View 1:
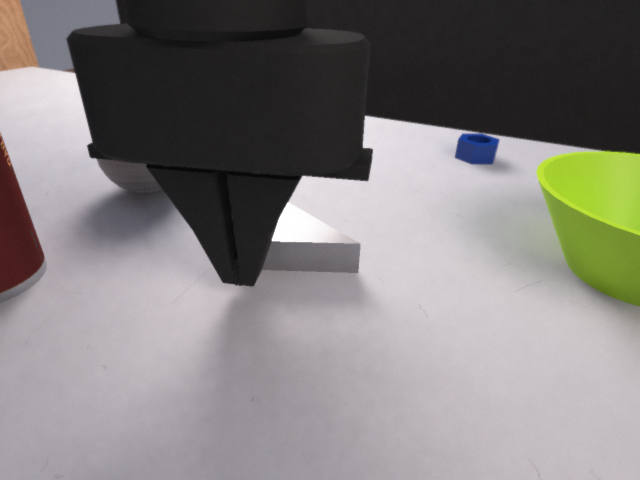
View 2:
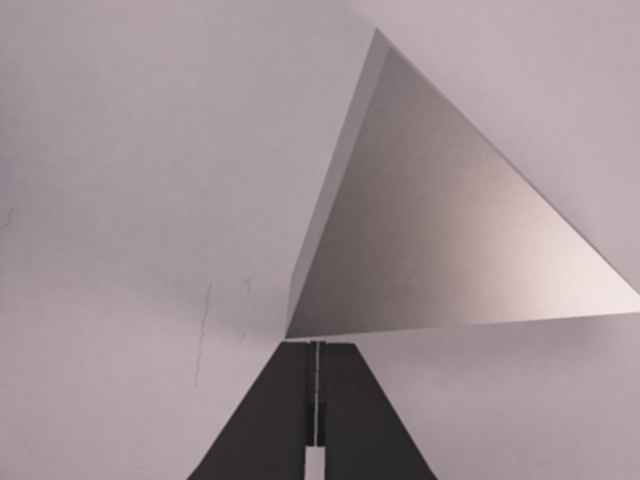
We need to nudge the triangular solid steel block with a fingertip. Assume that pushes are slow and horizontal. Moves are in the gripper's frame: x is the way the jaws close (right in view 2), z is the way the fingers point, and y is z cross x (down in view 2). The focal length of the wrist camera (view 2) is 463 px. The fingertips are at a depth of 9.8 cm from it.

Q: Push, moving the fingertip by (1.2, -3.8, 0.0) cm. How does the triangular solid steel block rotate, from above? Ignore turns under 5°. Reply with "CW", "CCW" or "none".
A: CW

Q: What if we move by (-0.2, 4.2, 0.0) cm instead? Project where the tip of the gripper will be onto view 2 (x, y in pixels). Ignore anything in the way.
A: (308, 479)

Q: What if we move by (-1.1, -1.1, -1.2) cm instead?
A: (253, 370)
